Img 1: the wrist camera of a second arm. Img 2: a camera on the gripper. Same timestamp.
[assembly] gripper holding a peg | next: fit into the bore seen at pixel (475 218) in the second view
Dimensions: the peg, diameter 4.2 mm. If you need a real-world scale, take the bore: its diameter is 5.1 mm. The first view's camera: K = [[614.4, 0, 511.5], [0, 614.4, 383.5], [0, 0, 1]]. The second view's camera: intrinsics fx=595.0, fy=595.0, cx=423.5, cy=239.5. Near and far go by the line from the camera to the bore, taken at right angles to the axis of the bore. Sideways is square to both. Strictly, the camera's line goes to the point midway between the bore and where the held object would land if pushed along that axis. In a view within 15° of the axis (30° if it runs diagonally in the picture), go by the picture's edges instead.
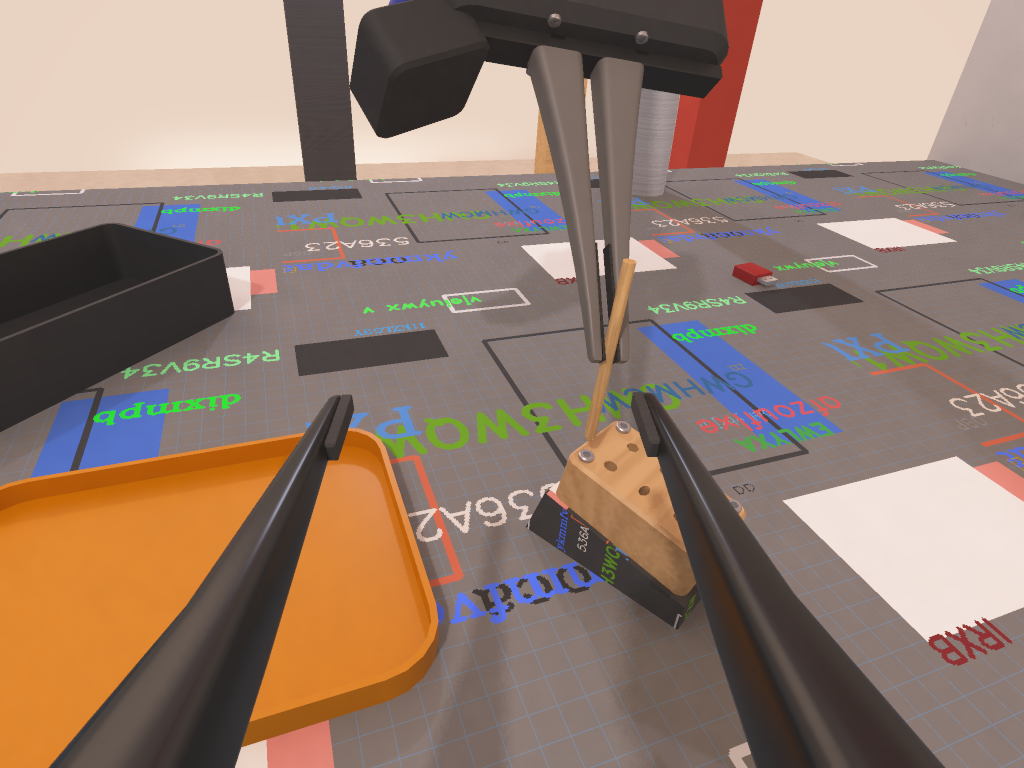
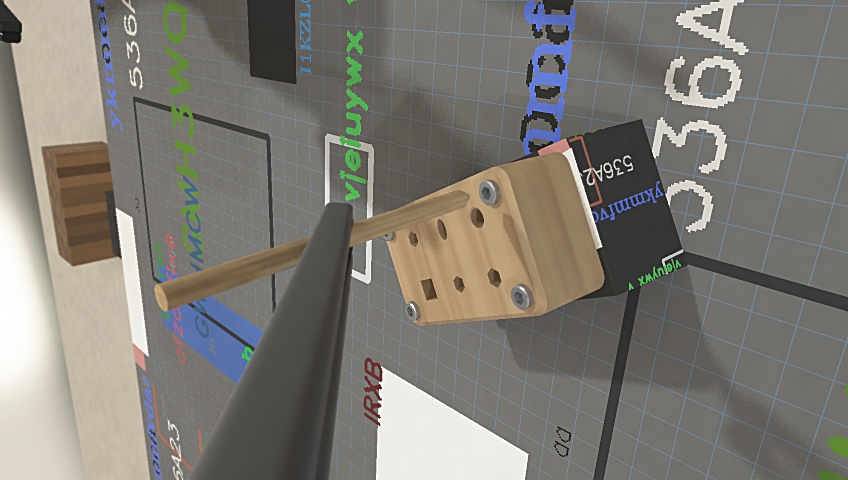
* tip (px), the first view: [588, 440]
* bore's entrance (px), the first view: [611, 465]
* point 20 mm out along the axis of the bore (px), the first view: [627, 428]
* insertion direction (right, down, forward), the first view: [-0.20, 0.75, 0.63]
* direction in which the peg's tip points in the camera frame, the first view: [-0.12, 0.84, 0.53]
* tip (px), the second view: [467, 196]
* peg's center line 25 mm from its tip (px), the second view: [385, 223]
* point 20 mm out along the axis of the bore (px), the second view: [410, 238]
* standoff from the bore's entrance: 8.5 mm
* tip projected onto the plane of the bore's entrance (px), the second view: [494, 189]
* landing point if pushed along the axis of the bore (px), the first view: [582, 455]

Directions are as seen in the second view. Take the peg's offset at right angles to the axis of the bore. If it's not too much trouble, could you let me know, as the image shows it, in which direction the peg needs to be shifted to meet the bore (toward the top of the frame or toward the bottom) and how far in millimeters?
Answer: Toward the bottom of the frame, 5.6 mm

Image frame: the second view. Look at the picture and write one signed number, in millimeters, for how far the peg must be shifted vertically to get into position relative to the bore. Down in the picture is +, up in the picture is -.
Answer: +5.6 mm

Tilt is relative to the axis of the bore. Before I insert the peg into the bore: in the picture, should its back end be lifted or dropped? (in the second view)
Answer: Lifted

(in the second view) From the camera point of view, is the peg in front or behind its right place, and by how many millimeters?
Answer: In front, 9.9 mm

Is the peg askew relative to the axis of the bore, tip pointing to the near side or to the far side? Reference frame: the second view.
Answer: far side

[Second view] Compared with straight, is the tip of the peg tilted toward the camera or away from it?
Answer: The tip is tilted 9° away from the camera.

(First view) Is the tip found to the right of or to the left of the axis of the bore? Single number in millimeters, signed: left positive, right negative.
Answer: 11.2
